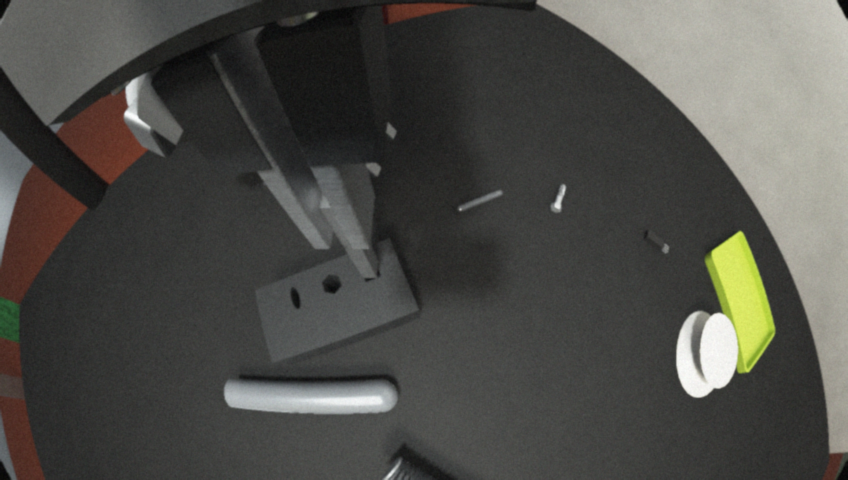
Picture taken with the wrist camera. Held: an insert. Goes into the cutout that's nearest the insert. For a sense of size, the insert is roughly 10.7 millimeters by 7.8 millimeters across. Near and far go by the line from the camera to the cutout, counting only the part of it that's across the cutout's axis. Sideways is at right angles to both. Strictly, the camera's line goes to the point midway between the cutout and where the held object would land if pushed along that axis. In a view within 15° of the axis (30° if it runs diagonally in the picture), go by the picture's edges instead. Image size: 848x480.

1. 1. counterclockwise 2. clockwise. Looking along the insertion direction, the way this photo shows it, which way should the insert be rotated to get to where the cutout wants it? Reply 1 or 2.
1

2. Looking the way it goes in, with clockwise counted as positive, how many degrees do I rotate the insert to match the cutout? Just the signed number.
-22.9
